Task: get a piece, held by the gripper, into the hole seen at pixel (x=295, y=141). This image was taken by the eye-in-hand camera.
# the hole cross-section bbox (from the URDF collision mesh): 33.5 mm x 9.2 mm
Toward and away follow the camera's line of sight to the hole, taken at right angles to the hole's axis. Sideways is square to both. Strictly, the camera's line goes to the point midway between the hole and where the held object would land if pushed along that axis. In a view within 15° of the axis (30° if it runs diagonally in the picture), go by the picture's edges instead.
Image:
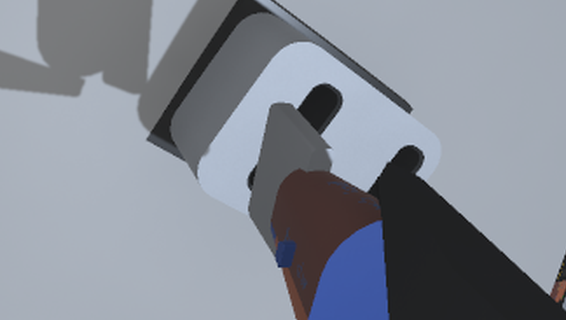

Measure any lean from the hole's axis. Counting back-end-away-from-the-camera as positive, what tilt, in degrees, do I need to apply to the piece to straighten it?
-2 degrees
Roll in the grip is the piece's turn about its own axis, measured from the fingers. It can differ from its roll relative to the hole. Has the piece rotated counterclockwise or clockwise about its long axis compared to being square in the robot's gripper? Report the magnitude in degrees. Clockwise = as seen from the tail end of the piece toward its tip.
Counterclockwise, 16°
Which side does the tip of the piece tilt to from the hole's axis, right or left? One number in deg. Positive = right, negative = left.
2
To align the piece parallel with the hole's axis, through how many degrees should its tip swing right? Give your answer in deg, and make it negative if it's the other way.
-2
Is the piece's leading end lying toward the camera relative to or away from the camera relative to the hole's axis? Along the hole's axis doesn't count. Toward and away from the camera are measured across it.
Toward
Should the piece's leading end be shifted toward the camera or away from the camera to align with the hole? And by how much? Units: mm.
Away, 17 mm
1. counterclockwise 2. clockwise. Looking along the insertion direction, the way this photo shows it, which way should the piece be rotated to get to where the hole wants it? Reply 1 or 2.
2
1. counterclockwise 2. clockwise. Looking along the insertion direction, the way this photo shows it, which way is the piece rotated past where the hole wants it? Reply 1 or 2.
1
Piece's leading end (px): (268, 159)
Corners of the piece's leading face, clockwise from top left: (270, 102), (291, 103), (266, 211), (247, 212)
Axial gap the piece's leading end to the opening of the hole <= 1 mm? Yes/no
No
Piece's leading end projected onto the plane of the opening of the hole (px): (235, 119)
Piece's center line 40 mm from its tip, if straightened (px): (348, 255)
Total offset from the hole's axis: 19 mm
